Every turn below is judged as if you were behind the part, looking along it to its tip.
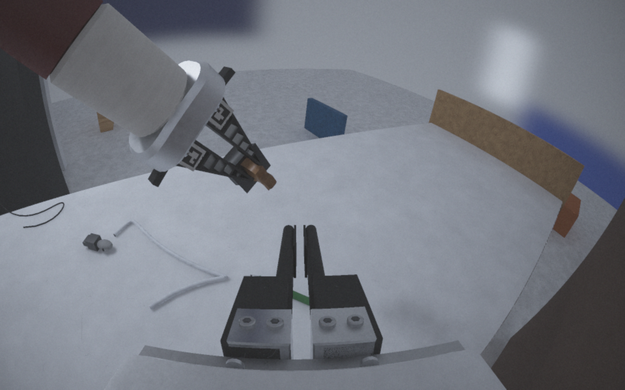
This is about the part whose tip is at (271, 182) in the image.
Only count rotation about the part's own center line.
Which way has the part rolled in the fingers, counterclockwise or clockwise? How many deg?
Counterclockwise, 10.4 degrees
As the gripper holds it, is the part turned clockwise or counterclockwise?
Counterclockwise
